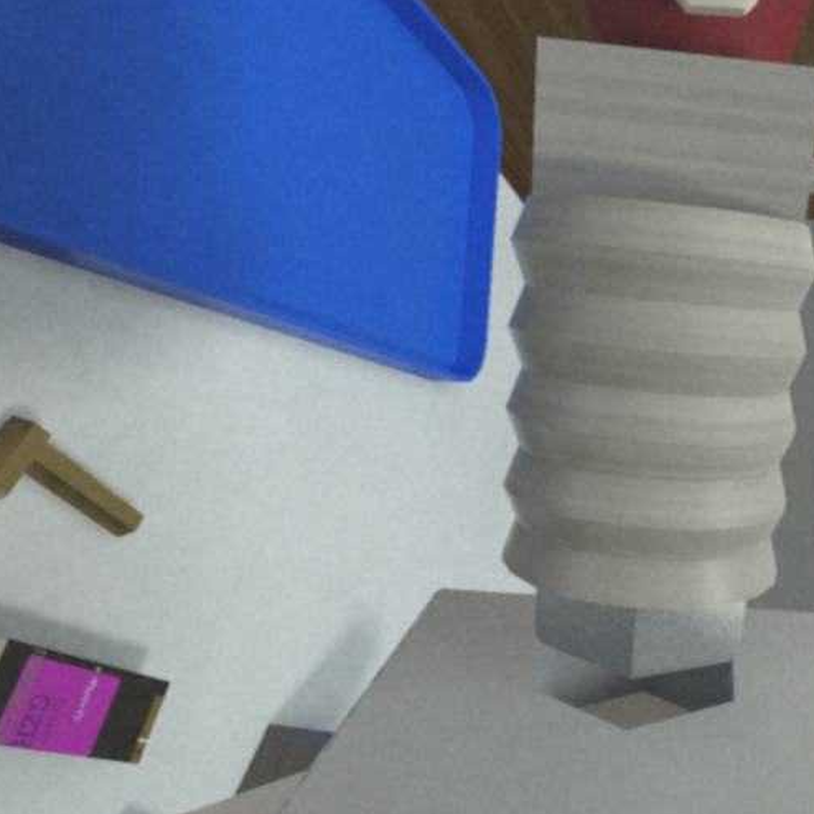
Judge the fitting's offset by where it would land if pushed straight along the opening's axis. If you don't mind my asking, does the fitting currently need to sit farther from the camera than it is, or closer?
farther

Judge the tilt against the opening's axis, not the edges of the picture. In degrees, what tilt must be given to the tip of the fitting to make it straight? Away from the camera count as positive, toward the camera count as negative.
+5°

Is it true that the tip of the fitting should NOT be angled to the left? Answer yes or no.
yes

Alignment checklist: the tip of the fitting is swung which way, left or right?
left

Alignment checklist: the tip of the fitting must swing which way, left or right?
right
